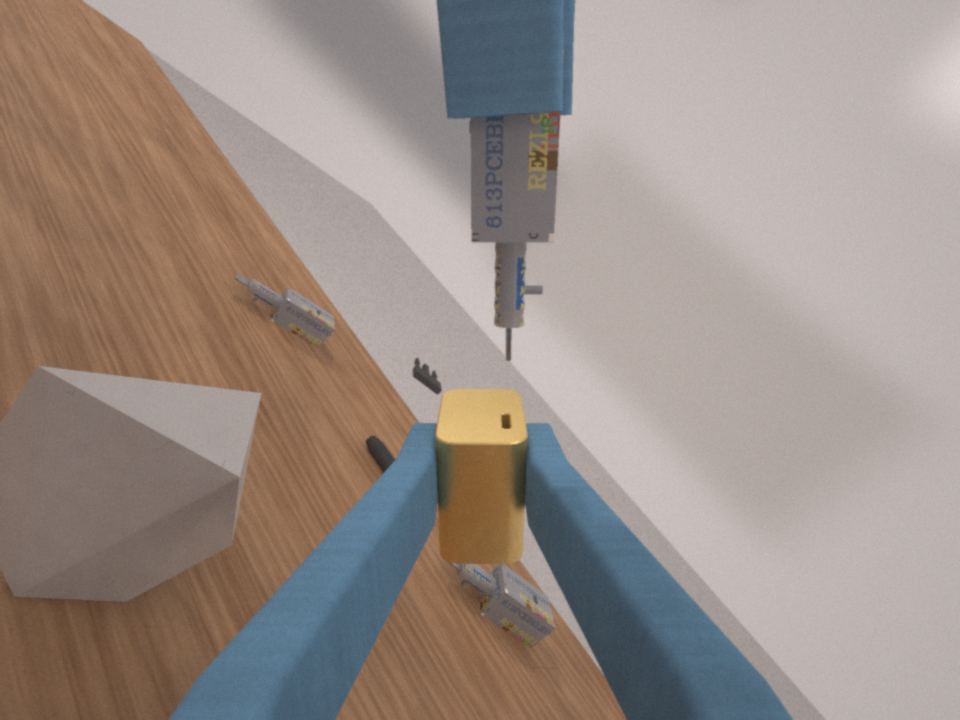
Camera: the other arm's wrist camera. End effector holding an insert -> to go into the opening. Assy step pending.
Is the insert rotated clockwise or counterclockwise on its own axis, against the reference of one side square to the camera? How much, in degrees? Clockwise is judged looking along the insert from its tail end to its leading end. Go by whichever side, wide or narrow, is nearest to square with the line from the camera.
Counterclockwise, 2 deg
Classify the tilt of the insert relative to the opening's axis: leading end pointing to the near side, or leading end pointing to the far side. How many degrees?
0 deg
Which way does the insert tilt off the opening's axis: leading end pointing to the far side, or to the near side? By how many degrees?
0 deg
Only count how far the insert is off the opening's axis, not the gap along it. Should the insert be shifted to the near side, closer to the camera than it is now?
No
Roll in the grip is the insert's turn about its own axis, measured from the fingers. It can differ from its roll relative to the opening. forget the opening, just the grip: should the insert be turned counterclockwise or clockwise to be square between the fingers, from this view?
clockwise
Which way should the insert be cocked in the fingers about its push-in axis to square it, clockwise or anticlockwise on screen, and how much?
clockwise, 12°
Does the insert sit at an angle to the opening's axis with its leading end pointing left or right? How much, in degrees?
0 deg
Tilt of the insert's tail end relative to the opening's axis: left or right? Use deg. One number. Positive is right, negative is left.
0
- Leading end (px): (508, 355)
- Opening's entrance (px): (506, 420)
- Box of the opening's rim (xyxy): [501, 413, 511, 428]
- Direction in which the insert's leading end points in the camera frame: [0.00, 0.93, 0.36]
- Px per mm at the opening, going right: 3.4
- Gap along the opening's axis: 21.1 mm
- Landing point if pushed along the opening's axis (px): (506, 423)
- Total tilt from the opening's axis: 0 deg
